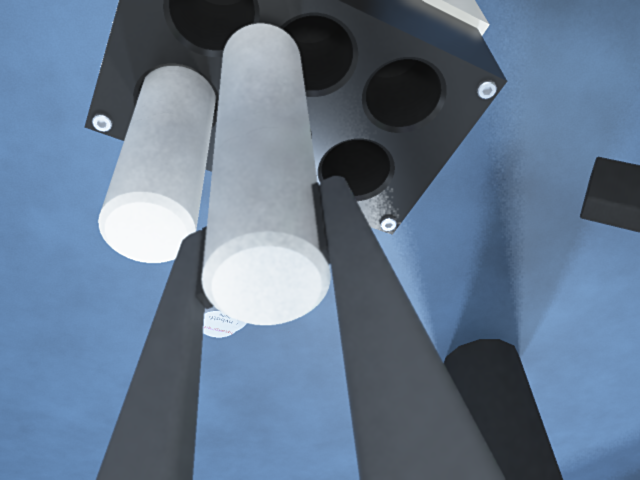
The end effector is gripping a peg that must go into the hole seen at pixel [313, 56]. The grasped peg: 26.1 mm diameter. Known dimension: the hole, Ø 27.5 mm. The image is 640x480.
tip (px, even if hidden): (261, 59)
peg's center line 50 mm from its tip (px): (263, 135)
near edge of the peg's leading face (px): (260, 27)
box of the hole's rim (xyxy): [273, 17, 353, 92]
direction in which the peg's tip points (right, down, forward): [-0.08, -0.64, 0.76]
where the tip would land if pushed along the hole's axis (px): (261, 57)
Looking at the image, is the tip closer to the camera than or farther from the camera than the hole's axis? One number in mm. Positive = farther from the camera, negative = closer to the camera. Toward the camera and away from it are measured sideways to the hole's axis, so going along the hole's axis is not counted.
-0.1
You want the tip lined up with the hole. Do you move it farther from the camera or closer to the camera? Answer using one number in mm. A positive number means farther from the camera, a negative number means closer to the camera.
0.1
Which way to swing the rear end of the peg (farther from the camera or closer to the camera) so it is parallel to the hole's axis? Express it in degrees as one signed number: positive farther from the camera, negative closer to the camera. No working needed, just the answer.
2
